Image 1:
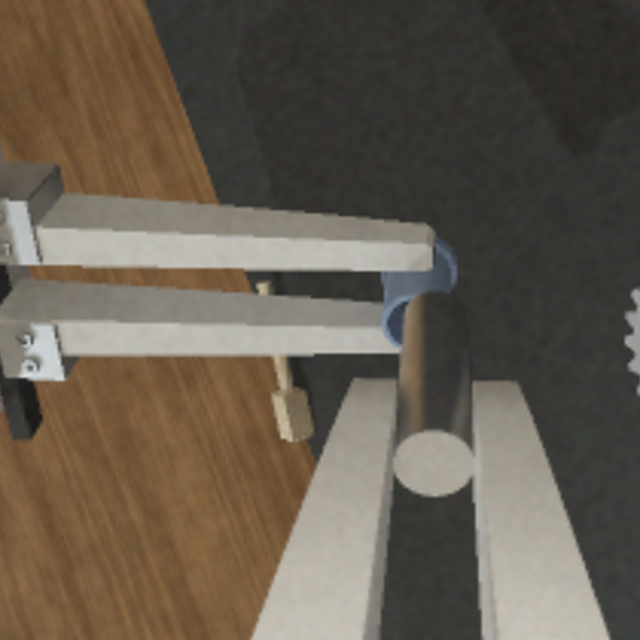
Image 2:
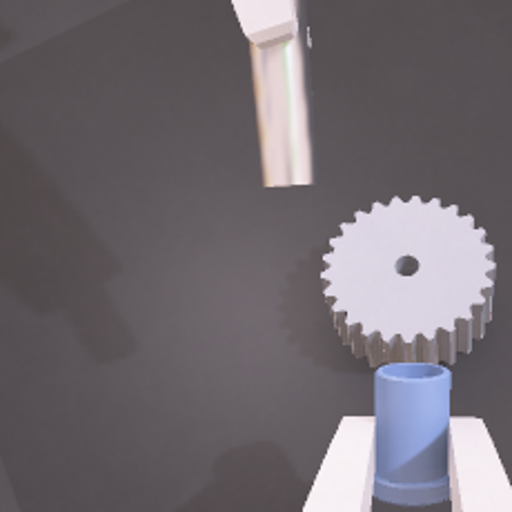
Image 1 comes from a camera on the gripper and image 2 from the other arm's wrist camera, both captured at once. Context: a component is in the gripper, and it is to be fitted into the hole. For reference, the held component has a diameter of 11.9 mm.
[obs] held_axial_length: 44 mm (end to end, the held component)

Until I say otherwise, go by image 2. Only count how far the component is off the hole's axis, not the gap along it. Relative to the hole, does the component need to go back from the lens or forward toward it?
Forward toward the lens, 7 mm.
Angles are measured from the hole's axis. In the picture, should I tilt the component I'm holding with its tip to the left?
Yes
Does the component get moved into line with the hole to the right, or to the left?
right
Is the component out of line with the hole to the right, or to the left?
left
